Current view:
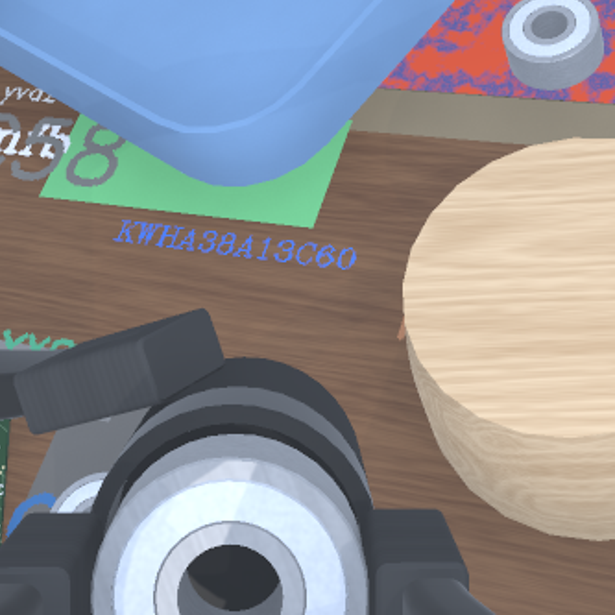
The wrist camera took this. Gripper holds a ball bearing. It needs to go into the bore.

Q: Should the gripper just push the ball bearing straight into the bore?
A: Yes. It's lined up and straight, so guide it straight in.
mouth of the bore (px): (232, 553)
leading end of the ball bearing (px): (234, 562)
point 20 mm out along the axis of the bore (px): (223, 605)
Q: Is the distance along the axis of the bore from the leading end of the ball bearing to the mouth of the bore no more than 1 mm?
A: no
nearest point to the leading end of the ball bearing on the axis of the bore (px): (231, 560)
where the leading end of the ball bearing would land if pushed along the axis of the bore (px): (236, 555)
